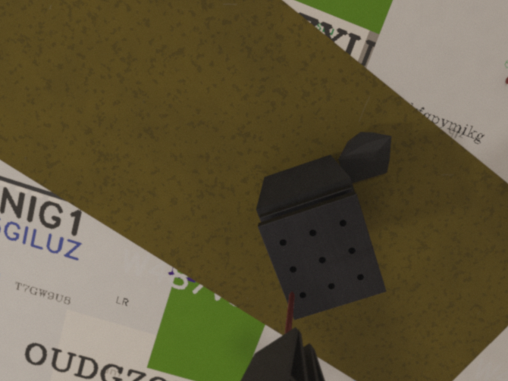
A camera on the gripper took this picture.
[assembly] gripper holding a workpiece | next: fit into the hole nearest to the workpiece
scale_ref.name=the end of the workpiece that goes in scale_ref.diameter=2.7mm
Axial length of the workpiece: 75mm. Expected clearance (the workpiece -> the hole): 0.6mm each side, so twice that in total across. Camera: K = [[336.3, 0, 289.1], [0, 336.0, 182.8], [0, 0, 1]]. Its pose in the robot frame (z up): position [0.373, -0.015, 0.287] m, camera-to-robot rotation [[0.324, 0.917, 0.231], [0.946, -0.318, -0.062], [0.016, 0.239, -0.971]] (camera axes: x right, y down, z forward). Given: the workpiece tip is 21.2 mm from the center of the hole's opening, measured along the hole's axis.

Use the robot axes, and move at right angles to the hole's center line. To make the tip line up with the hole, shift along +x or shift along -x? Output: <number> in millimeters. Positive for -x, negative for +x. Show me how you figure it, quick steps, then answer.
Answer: Move right ≈ 1.0 mm, along [0.28, 0.96, 0.00]
Move to the far side ≈ -0.7 mm, along [0.96, -0.28, 0.00]
x: 1.0 × 0.28 + -0.7 × 0.96 = -0.4 mm
Answer: 0.4
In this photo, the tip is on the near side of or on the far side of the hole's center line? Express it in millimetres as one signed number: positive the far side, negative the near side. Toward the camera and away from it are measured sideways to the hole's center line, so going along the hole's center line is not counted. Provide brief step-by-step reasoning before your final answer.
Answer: Tip at [292, 291], hole at [293, 269]
Gap along the axis ≈ 21.2 mm
Pushed straight in, it lands at [291, 270]
Its miss has a component of 1.2 px to the far side
Scale that way ≈ 1.63 px/mm
Offset = 1.2 / 1.63 = 0.7 mm
Answer: 0.7
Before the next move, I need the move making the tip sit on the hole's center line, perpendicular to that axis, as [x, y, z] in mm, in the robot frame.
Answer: [-0.4, 1.2, 0.0]
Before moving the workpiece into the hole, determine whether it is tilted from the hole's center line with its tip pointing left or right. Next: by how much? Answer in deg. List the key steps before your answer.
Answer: Tip at [292, 291]
30 mm back along its center line: [288, 324]
If it were straight, that would be at [294, 331]
The difference has a component of 4.8 px left
At about 2.44 px/mm, that's 4.8 / 2.44 = 2.0 mm
Its back end leans asin(2.0 / 30) = 4° that way, so its tip points right
Answer: Right, 4 deg
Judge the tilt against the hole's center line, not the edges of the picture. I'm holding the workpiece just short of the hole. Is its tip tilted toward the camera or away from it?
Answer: Away from the camera.
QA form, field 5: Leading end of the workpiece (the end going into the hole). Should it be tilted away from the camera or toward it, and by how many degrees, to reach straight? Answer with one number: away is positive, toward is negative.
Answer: -6°
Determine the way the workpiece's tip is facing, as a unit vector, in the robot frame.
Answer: [0.12, 0.03, -0.99]
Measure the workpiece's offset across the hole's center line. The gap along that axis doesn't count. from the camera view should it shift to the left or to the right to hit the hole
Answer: to the right
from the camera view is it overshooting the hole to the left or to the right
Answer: to the left
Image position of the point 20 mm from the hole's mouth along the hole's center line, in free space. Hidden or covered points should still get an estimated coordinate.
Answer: [294, 288]
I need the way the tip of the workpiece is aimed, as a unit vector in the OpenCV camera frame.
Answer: [0.05, -0.13, 0.99]
